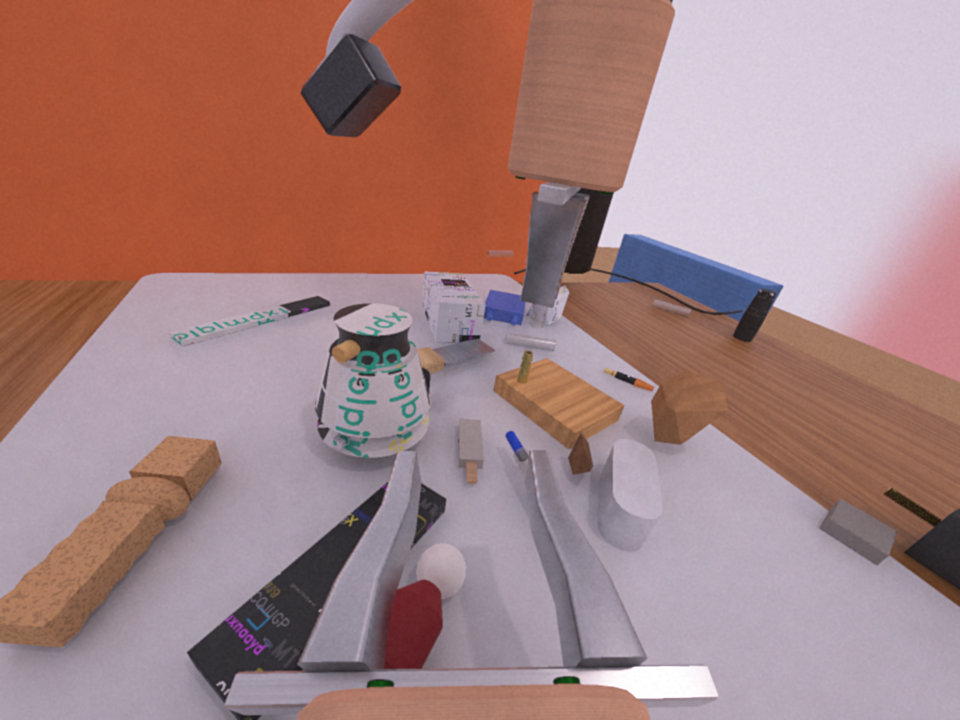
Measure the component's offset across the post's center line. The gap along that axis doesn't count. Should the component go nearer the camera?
No

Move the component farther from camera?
Yes

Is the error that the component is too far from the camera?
No
